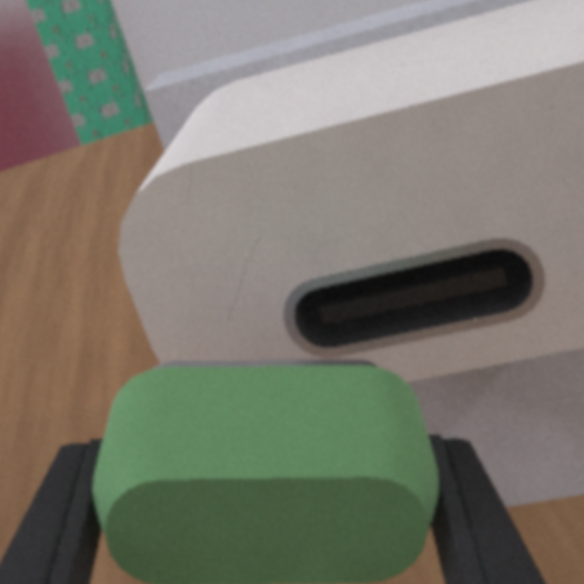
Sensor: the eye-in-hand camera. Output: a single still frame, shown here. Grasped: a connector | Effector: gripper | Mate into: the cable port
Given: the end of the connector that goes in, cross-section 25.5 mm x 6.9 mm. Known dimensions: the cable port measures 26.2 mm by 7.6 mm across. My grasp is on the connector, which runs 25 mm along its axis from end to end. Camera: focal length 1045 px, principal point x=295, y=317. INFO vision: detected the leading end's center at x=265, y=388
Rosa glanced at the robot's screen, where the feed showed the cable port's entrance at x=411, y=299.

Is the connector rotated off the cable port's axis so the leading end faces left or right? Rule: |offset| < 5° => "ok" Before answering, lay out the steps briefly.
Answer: Leading end at x=265, y=388
20 mm back along its center line: x=266, y=498
If it were straight, that would be at x=236, y=503
The difference has a component of 29.6 px right
At about 11.33 px/mm, that's 29.6 / 11.33 = 2.6 mm
Its rear end leans asin(2.6 / 20) = 7° that way, so its leading end points left
Answer: left
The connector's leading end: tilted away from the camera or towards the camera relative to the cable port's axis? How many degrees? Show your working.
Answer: If it were straight, the connector would be seen about 32° from end-on
It's seen about 29° from end-on
Its rear end leans 32 - 29 = 3° towards the camera, so its leading end points away from the camera
Answer: away, 3°
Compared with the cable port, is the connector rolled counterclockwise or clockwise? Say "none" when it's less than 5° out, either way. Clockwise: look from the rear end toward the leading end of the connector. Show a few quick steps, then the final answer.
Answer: Across its leading end, its midline runs from x=145, y=389 to x=385, y=386
Matched to the cable port, that would run from x=152, y=419 to x=381, y=356
So it's rolled about 17° clockwise
Answer: clockwise
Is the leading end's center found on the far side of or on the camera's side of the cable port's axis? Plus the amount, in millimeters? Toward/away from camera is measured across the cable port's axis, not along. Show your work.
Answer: Leading end at x=265, y=388, cable port at x=411, y=299
Gap along the axis ≈ 8.4 mm
Pushed straight in, it lands at x=275, y=350
Its miss has a component of 69.2 px away from the camera
Scale that way ≈ 8.06 px/mm
Offset = 69.2 / 8.06 = 8.6 mm
Answer: far side, 8.6 mm
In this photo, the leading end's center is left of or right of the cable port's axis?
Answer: left
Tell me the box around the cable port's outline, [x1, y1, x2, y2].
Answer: [294, 249, 533, 347]
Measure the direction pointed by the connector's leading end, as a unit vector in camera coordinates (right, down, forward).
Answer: [-0.03, -0.42, 0.91]
